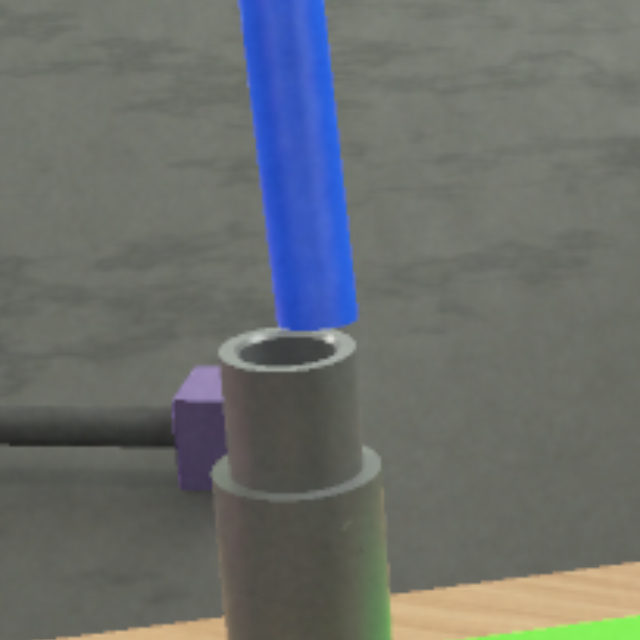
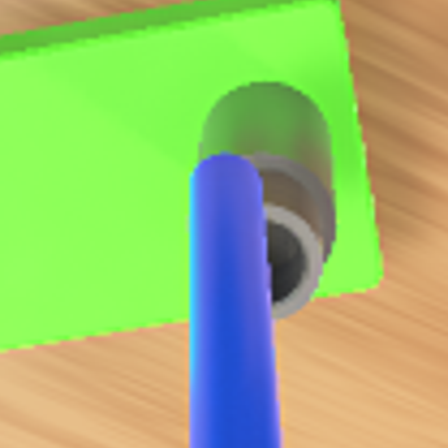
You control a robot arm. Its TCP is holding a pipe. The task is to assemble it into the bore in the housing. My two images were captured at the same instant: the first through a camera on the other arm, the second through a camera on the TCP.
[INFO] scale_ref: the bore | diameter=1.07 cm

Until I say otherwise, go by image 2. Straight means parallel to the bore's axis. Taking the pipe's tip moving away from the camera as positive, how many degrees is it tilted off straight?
-5°
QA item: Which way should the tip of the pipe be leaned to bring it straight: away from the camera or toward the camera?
The tip should be leaned 5° away from the camera.
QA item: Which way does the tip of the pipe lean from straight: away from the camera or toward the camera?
The tip leans 5° toward the camera.
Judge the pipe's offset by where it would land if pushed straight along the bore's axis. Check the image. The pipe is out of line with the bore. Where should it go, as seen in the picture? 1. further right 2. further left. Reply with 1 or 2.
1
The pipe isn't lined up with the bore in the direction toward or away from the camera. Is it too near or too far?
Too near
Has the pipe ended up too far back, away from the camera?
No
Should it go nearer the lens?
No
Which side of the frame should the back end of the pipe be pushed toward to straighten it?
Left
